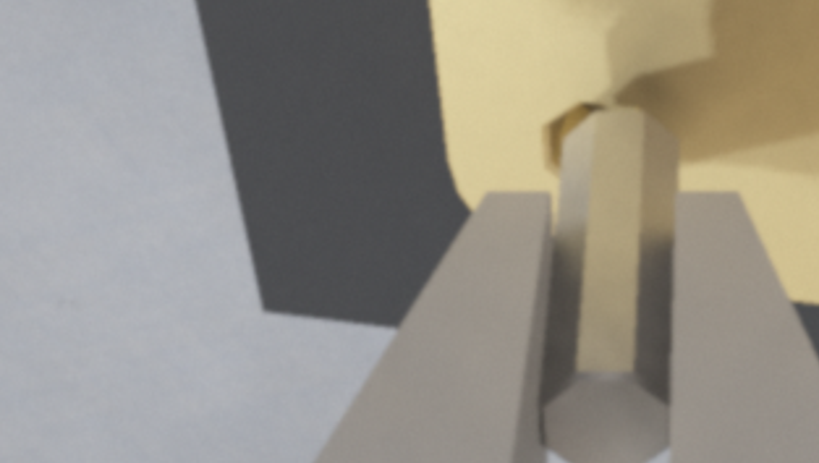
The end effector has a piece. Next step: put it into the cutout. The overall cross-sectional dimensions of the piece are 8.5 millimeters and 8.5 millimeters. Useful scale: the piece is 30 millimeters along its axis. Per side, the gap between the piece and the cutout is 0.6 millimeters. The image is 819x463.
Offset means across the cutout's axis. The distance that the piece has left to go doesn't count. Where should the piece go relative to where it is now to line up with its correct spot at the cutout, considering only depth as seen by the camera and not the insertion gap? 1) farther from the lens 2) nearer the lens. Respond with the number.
1
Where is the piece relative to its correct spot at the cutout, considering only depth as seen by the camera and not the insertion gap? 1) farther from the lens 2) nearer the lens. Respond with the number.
2
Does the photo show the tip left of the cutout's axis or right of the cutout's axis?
right
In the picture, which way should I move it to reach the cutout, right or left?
left
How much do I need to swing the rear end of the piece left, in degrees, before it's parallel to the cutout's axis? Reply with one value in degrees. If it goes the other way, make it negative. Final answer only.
7
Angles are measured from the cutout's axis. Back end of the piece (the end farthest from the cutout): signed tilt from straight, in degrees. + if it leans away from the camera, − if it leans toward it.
-11°
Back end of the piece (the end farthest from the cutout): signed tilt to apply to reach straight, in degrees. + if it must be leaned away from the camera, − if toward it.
11°
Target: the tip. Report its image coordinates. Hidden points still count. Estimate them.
(621, 155)
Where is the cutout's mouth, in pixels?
(609, 155)
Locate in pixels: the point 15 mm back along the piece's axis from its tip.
(614, 279)
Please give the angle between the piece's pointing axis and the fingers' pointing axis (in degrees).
0
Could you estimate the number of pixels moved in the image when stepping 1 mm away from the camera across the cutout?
9.2
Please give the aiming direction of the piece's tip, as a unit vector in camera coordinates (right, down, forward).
[-0.03, -0.57, 0.82]
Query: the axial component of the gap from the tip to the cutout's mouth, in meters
0.003
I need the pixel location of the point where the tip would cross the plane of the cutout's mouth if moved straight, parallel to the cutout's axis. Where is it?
(630, 125)
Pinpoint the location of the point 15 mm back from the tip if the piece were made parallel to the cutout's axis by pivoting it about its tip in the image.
(579, 301)
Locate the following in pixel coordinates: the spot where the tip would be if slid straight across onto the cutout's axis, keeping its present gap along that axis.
(600, 185)
